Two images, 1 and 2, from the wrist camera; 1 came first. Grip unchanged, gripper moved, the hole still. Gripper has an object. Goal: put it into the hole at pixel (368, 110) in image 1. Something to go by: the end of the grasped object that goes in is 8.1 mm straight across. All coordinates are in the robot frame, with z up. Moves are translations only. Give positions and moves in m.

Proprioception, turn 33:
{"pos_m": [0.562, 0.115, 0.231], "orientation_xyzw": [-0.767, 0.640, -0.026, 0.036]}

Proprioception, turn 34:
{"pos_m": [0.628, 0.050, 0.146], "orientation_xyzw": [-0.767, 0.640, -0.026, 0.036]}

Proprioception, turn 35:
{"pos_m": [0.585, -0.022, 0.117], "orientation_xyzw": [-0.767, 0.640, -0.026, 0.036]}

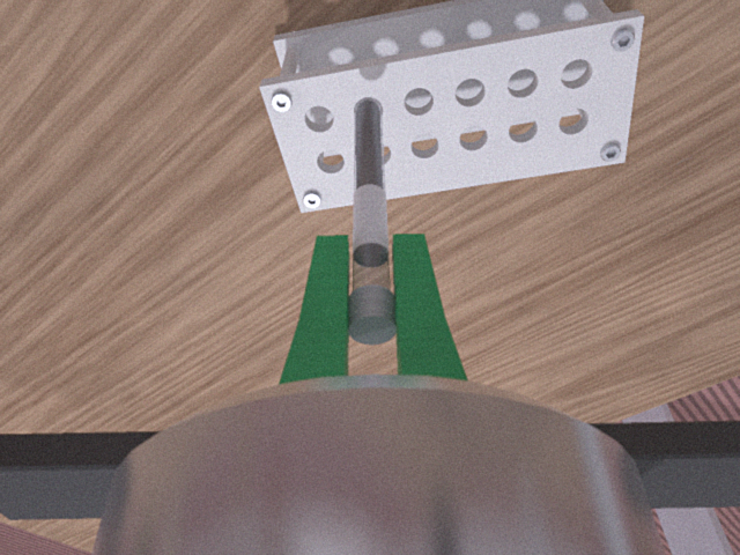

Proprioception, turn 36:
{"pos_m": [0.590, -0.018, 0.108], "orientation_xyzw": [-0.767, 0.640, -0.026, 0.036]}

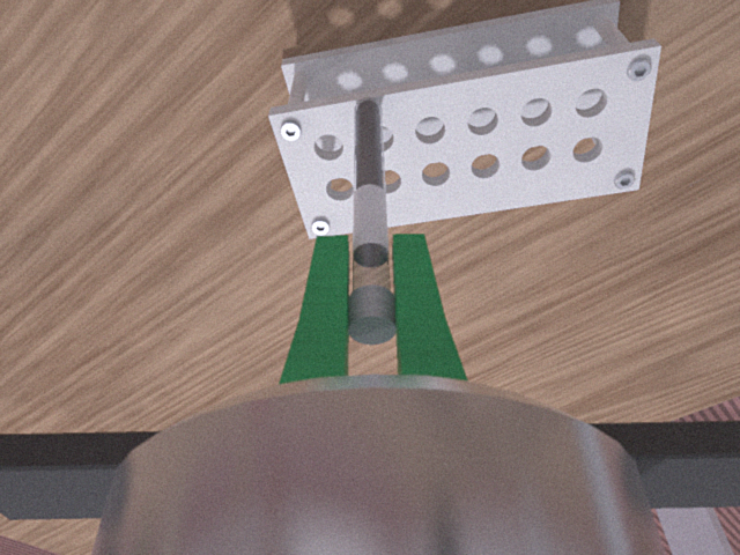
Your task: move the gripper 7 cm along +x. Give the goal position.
[0.660, -0.018, 0.108]

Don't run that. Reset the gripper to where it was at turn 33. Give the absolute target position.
[0.562, 0.115, 0.231]
